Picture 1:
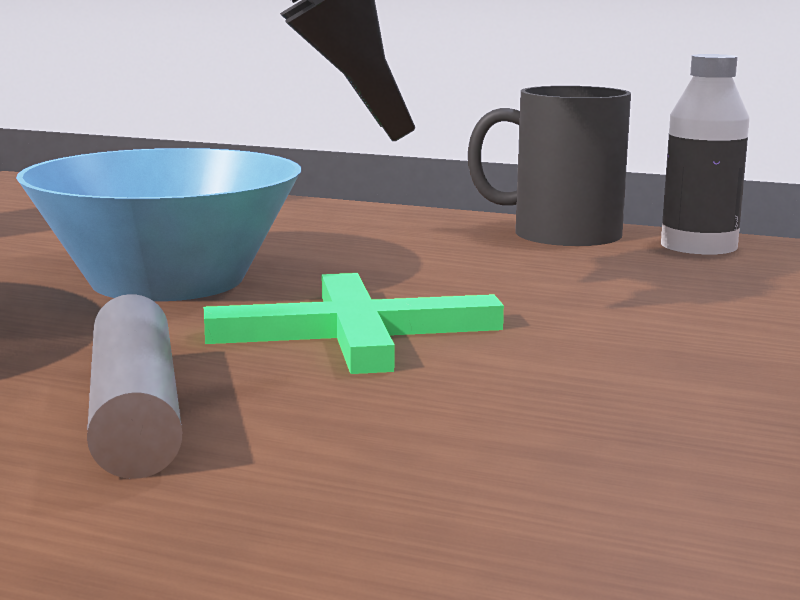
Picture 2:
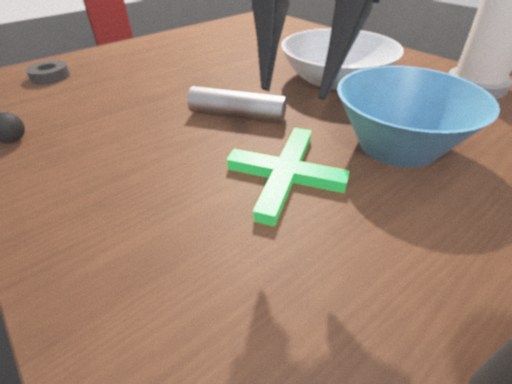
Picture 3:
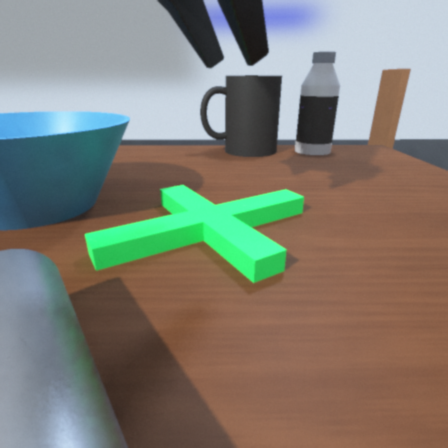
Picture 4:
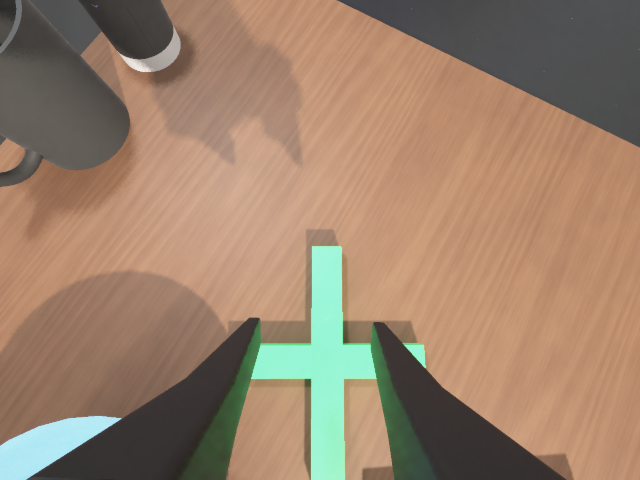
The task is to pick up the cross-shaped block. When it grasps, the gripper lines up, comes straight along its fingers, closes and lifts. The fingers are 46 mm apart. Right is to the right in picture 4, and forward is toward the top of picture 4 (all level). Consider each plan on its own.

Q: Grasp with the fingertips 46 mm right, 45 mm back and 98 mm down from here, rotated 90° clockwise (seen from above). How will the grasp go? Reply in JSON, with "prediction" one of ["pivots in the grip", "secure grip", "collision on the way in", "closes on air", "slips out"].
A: {"prediction": "collision on the way in"}

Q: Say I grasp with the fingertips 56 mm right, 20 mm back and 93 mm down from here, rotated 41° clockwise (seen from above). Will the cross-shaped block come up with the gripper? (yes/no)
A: no

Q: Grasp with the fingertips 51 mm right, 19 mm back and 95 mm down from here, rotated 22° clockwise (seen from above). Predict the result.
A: A finger hits the cross-shaped block on the way in.

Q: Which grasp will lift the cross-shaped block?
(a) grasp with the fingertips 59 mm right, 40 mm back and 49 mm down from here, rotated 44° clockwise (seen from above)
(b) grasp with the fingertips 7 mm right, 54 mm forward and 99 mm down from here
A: (b)

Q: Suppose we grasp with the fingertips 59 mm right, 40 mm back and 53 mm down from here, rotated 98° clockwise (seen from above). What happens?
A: The fingers miss it, and close on air.

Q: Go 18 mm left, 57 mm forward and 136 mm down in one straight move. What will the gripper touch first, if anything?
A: The cross-shaped block

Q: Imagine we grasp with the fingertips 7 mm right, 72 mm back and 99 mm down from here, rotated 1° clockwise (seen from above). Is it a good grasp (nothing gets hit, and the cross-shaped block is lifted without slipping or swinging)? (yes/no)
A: no

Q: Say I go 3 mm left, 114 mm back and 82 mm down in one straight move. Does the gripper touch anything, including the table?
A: Yes
